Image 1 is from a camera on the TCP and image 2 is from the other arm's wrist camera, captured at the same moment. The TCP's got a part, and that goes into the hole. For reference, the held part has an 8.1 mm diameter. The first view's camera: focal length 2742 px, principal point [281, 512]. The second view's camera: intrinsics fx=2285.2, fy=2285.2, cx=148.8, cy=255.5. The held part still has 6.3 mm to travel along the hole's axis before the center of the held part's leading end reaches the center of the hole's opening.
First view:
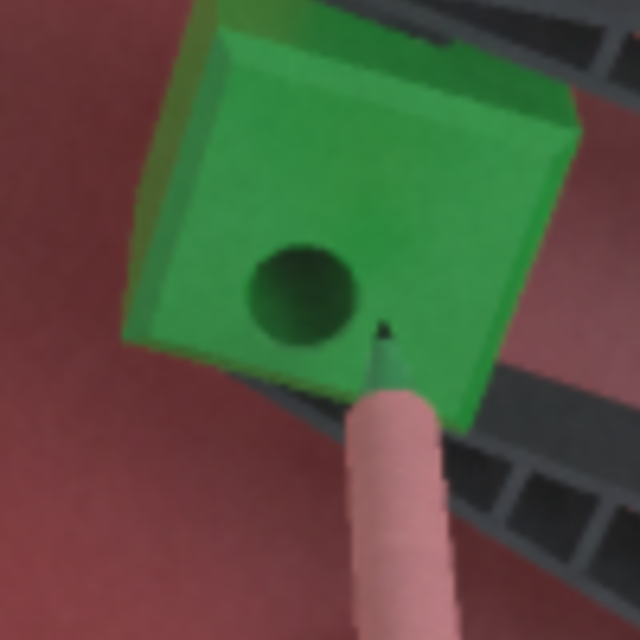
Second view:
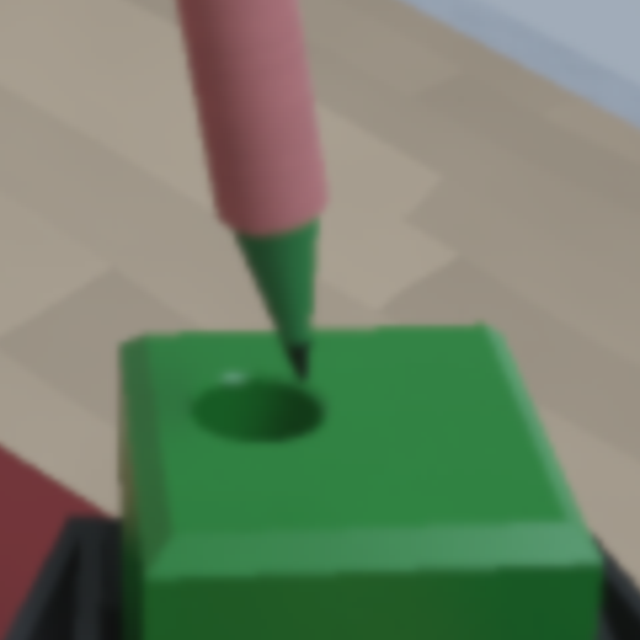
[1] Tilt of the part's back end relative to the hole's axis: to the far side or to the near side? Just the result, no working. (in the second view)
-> Near side
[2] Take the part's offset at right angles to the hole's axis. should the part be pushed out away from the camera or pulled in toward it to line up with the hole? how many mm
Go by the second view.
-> pushed out away from the camera, 7 mm
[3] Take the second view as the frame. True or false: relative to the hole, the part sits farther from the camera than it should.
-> False
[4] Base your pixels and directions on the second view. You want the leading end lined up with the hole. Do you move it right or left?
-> Left
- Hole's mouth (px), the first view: [301, 299]
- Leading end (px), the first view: [383, 324]
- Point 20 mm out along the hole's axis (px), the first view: [304, 393]
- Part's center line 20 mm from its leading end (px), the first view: [394, 461]
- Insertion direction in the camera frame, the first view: [0.00, -0.48, 0.88]
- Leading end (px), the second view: [302, 378]
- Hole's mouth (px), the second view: [257, 406]
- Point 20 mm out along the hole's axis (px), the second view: [264, 171]
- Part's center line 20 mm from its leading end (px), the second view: [261, 142]
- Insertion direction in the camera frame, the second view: [0.00, 0.90, 0.44]
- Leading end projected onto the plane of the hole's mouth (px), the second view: [299, 451]
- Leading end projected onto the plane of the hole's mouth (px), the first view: [380, 295]
